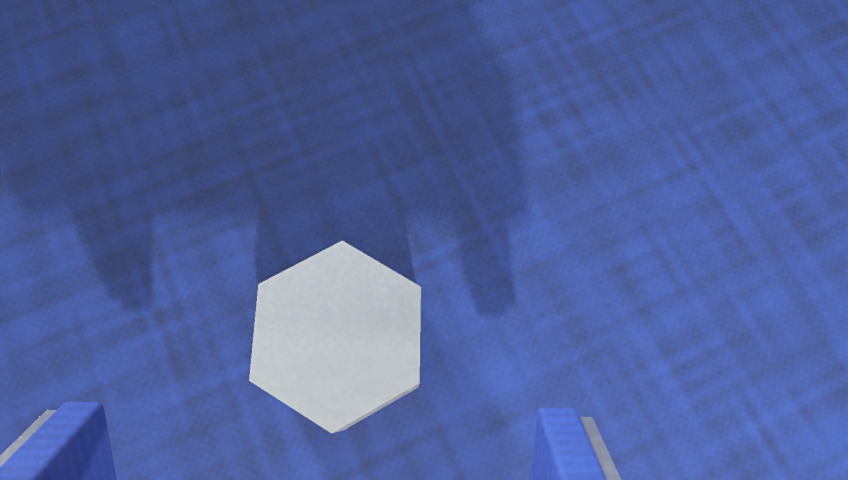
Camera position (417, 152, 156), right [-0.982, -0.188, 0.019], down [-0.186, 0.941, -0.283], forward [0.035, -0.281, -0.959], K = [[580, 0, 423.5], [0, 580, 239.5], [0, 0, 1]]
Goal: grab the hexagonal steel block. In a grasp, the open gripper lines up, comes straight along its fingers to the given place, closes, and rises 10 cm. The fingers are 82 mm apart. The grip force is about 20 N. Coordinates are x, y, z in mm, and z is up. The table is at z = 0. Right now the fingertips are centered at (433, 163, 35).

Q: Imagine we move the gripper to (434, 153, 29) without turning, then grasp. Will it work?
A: No
